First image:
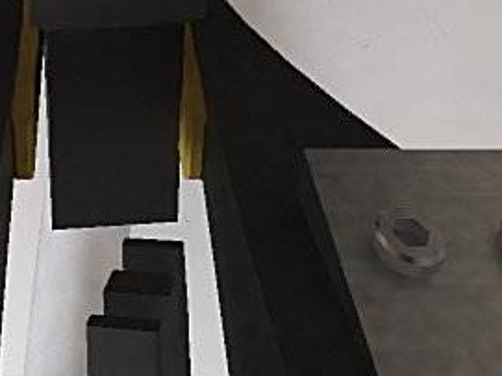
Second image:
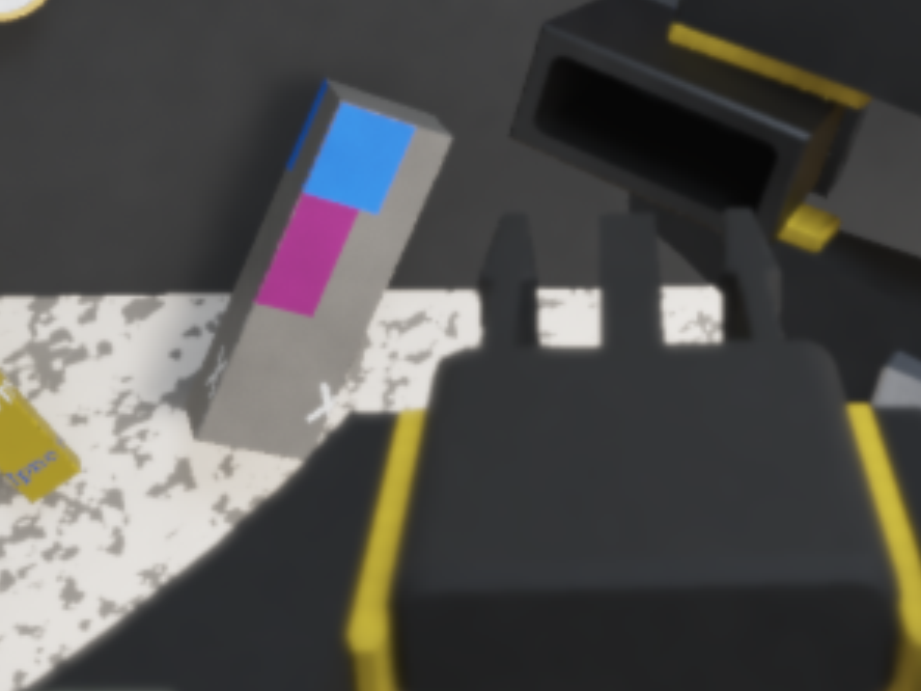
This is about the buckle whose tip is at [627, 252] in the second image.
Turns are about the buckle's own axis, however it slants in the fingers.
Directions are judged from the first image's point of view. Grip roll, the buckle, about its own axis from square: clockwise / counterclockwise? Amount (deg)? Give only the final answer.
1 deg clockwise

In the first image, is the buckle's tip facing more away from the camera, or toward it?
Toward

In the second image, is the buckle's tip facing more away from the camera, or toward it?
Away
